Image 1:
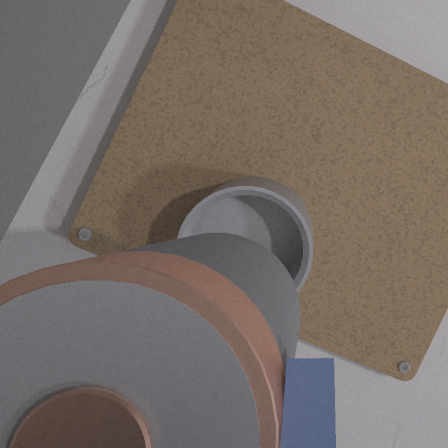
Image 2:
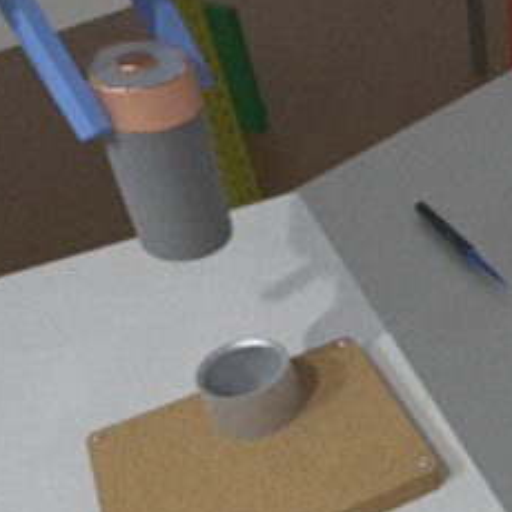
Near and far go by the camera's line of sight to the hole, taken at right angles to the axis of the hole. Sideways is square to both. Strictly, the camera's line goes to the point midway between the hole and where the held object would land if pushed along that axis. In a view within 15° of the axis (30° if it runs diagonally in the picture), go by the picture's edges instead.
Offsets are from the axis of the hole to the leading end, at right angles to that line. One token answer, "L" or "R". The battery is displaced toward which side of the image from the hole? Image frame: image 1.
R
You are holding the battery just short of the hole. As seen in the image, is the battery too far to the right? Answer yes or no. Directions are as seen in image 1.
Yes
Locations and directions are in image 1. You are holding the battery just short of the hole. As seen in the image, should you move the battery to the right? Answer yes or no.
No
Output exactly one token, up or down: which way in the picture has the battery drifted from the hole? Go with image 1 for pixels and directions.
up
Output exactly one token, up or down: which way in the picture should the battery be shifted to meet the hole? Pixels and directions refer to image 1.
down
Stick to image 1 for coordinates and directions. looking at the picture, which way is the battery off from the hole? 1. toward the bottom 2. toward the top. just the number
2
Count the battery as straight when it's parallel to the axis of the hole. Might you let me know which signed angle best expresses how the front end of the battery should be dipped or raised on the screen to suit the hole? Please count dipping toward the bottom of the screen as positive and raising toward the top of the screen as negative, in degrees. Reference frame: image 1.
-10°
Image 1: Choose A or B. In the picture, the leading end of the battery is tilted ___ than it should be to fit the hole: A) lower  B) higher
A
